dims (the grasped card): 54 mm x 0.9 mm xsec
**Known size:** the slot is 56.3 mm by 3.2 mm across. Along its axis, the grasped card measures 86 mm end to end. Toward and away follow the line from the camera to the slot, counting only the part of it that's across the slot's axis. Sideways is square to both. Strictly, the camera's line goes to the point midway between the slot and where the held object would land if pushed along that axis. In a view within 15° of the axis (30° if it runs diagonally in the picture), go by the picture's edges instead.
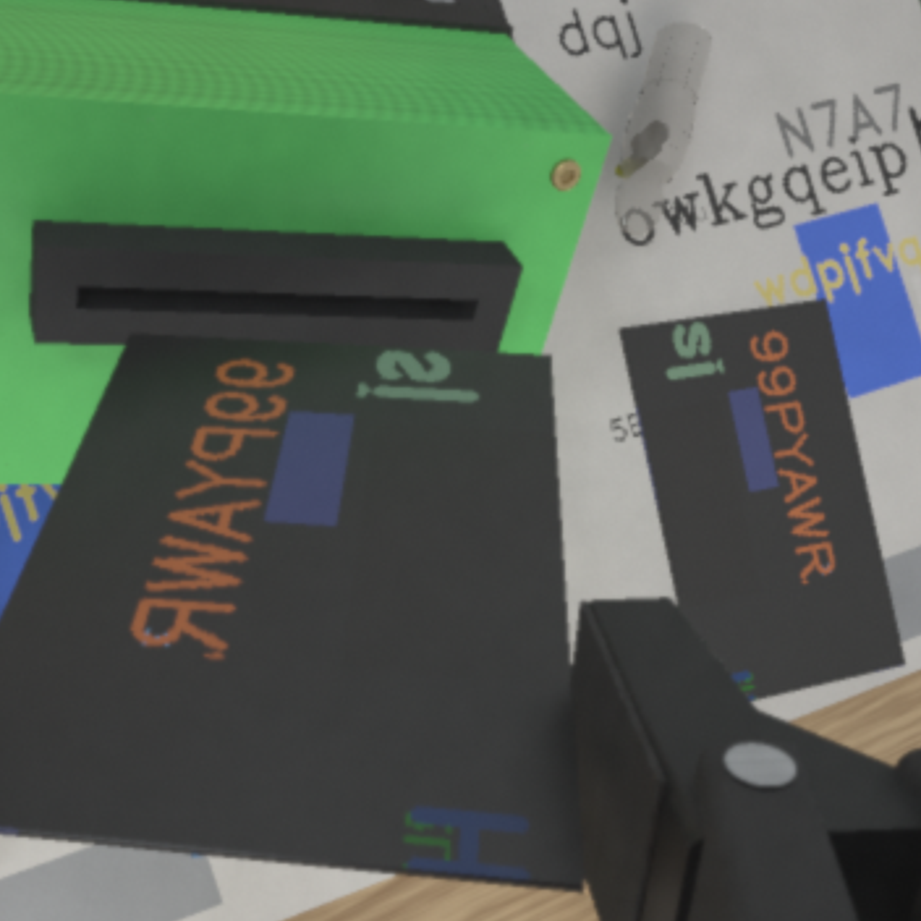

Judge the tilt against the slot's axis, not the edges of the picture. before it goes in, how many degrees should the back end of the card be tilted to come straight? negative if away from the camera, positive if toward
-11.4°
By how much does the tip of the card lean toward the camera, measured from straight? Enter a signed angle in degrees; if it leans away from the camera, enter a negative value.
-11.4°
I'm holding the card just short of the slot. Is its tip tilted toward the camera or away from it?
Away from the camera.
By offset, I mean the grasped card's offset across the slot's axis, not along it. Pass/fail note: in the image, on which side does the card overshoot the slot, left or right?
Right
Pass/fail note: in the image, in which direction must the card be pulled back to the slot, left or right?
Left
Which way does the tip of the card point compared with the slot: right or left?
Right
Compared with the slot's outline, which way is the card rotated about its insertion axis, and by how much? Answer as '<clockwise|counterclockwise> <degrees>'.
counterclockwise 9.4
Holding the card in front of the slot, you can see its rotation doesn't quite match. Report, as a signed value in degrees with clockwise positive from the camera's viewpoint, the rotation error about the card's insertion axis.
-9.4 degrees
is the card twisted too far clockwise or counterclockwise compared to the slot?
counterclockwise
